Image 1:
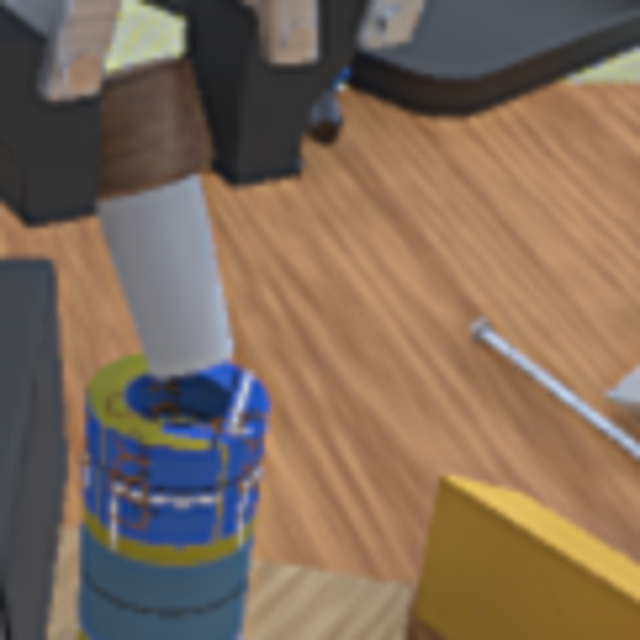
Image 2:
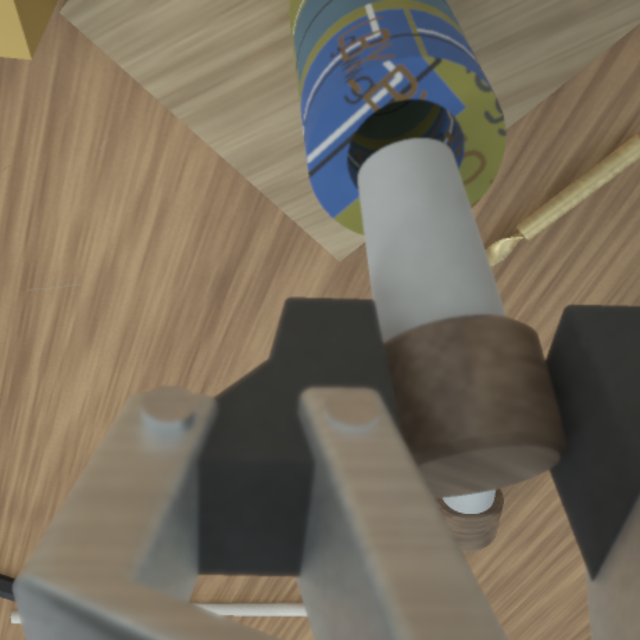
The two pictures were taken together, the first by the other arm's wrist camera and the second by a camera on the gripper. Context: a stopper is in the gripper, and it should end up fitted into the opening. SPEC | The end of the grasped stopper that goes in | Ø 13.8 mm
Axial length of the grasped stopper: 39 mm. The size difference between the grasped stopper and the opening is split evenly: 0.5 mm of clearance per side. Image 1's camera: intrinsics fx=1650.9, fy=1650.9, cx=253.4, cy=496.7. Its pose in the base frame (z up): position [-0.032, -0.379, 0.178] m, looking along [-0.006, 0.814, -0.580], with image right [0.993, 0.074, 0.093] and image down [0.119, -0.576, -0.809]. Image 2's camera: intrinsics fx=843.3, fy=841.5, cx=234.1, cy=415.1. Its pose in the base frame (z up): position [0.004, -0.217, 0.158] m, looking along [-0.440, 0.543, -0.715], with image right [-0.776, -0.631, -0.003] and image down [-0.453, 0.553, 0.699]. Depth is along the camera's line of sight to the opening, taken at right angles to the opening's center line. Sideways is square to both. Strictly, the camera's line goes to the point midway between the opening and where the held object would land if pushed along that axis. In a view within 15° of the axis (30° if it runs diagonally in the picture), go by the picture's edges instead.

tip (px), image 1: (192, 361)
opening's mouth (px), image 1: (178, 397)
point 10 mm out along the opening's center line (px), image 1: (183, 333)
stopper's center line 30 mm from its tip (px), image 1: (132, 139)
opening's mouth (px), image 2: (405, 155)
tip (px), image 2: (405, 170)
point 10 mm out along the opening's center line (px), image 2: (417, 196)
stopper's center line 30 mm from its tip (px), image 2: (456, 399)
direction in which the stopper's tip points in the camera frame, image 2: [-0.11, -0.93, 0.36]
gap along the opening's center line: 6 mm
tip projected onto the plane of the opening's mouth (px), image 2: (398, 147)
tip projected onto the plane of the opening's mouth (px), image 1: (188, 399)

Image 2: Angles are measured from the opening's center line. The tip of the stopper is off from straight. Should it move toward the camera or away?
away

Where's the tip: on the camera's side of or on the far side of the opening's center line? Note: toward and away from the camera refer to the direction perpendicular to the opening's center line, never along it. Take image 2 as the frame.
camera's side

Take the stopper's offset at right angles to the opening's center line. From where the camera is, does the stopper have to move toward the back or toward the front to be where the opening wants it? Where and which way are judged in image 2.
back

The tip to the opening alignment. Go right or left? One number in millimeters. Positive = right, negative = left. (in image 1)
-1

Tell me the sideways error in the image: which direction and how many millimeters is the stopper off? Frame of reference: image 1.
Right, 1 mm
